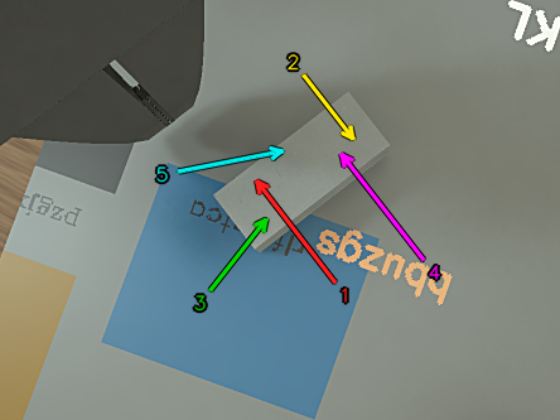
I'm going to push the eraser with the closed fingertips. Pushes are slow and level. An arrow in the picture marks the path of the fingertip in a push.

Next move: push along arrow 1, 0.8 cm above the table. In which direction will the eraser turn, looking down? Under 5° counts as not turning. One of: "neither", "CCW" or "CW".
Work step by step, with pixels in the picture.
The push goes from [334, 281] to [257, 181].
In the picture, it goes mostly up.
The center of mass is at [303, 174].
The push's line passes left of the center of mass.
Pushing up, left of the center of mass, turns it clockwise.
Answer: CW
